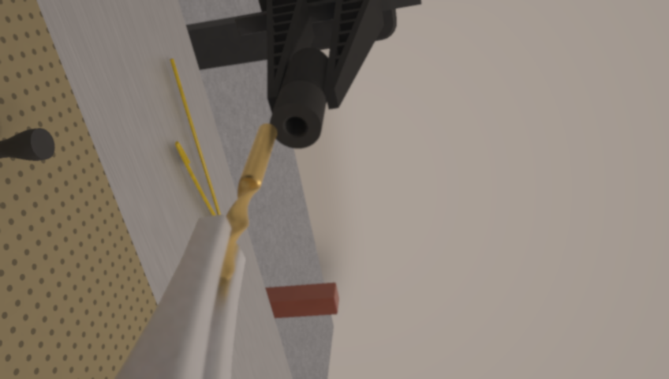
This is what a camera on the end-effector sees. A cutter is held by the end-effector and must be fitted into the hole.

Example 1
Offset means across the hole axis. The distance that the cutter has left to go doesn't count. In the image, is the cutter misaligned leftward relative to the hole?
Yes
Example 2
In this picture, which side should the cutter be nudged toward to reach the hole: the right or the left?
It should be nudged toward the right.
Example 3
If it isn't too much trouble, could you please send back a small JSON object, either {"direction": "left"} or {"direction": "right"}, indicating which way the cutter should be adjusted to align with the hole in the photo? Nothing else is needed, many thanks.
{"direction": "right"}
